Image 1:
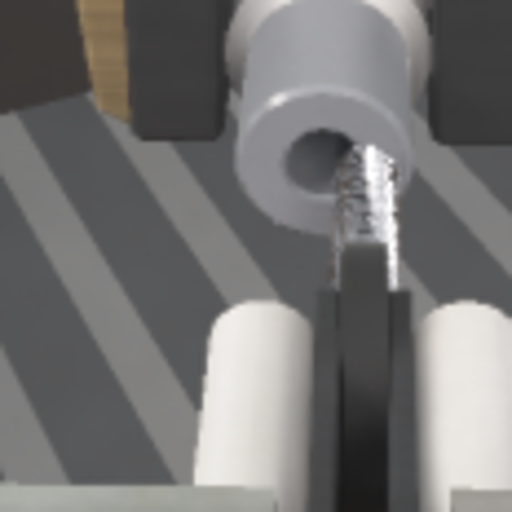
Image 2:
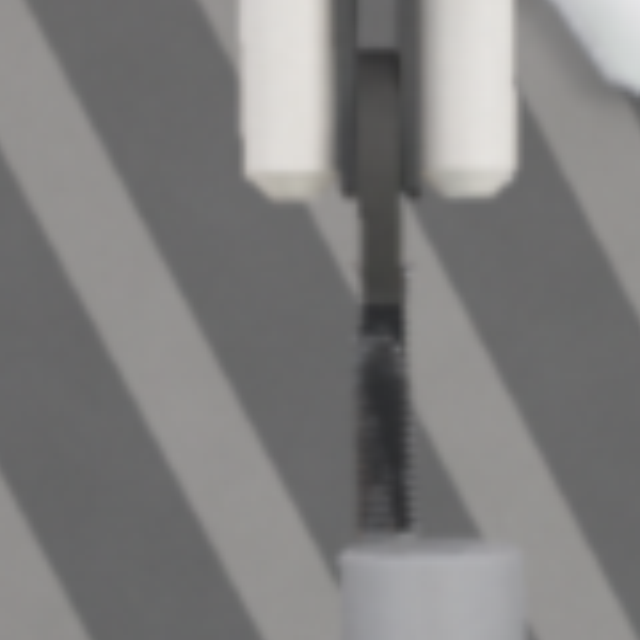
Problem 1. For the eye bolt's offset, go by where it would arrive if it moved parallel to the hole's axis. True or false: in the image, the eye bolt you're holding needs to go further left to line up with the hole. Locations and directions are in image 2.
False
